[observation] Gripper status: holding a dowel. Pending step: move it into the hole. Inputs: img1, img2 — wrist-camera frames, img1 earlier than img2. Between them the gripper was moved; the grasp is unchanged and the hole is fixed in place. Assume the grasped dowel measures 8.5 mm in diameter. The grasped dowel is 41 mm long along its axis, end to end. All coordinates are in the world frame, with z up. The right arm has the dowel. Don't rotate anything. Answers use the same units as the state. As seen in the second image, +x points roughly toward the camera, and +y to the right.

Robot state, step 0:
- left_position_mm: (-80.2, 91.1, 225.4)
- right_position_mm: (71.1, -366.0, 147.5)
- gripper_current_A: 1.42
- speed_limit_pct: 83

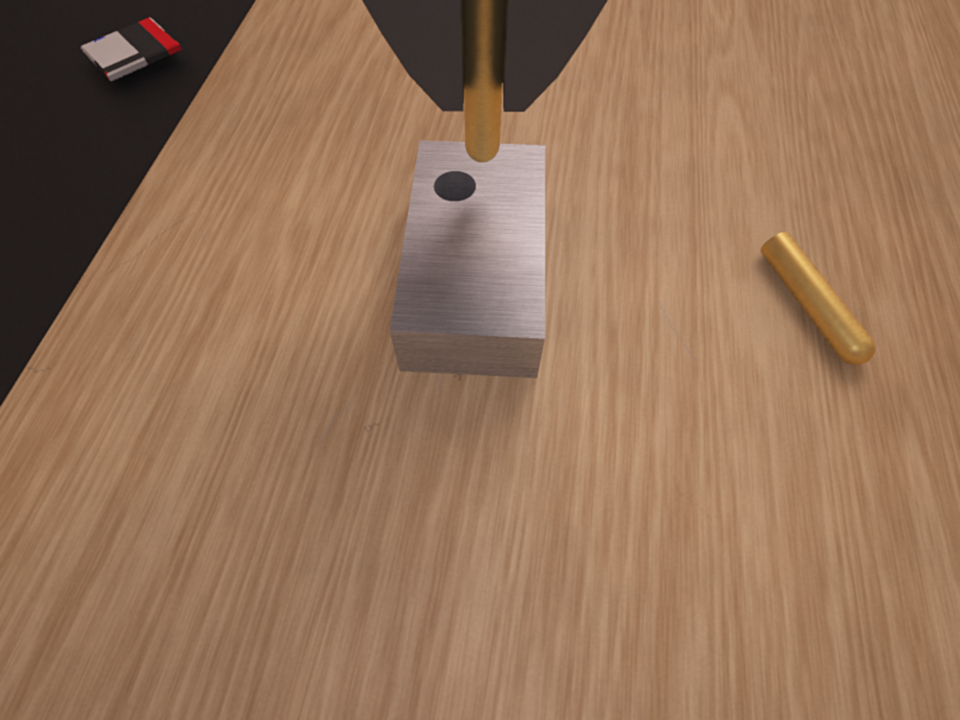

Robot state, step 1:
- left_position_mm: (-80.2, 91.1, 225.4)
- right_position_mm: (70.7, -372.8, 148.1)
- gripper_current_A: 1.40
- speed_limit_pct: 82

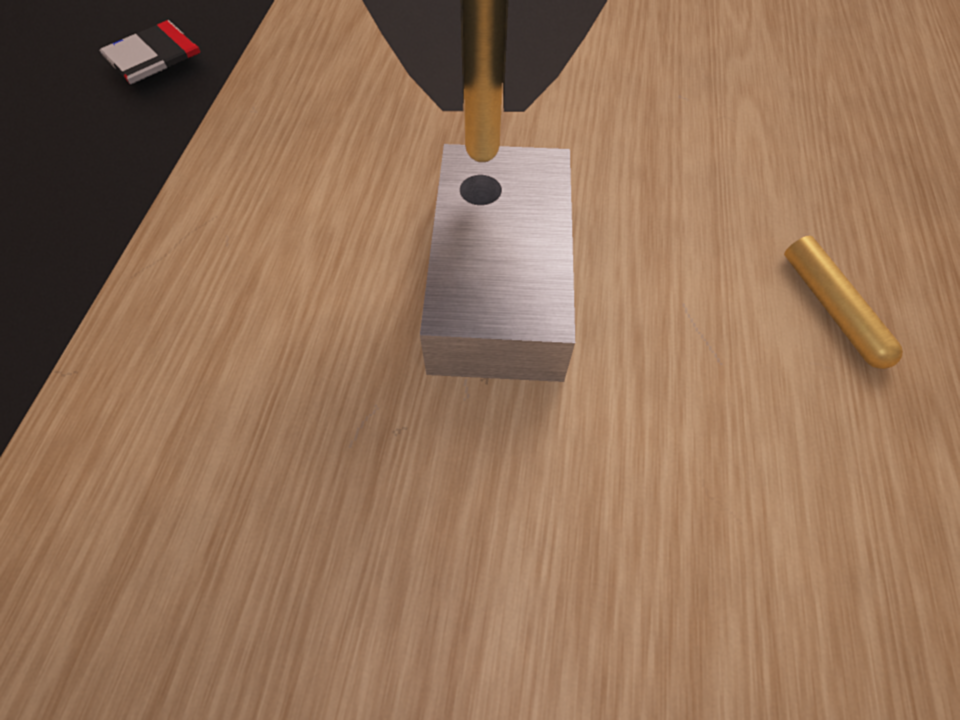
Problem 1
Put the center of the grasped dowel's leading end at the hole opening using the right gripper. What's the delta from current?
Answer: (0.0, -0.3, -10.6)
